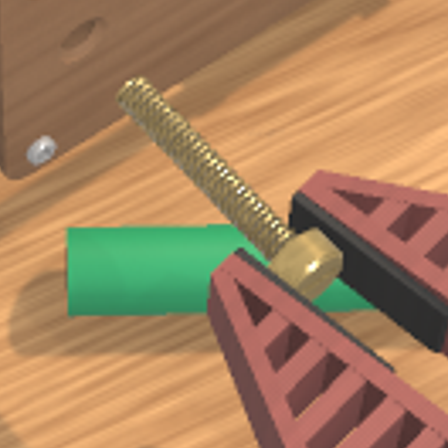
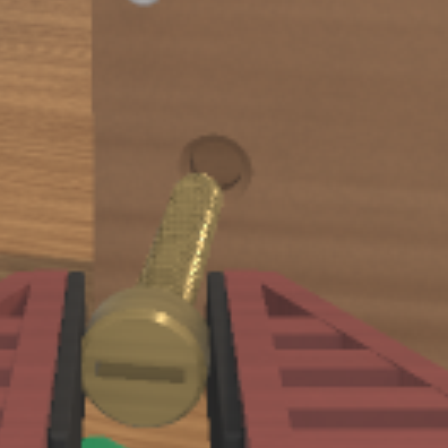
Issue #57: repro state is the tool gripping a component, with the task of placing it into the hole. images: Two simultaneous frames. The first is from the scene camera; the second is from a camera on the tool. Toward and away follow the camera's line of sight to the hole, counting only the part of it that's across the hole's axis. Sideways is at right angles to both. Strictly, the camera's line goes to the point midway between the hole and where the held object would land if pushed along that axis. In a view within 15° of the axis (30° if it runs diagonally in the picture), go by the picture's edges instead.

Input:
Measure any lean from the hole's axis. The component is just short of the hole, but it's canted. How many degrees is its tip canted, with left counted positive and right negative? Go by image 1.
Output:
+1.7°
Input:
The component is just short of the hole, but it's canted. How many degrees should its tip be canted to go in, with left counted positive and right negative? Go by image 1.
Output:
-1.7°
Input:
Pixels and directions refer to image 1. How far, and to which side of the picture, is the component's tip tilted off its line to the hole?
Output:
1.7° to the left
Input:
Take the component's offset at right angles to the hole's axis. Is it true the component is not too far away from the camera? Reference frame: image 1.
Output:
Yes
